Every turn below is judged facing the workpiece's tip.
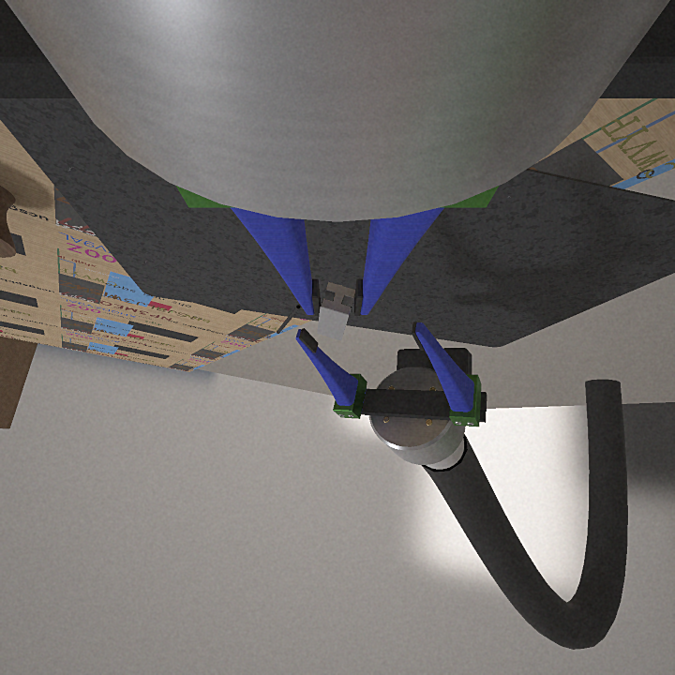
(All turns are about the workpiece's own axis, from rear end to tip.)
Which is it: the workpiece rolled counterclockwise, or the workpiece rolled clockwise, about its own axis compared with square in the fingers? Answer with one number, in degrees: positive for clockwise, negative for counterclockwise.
-16
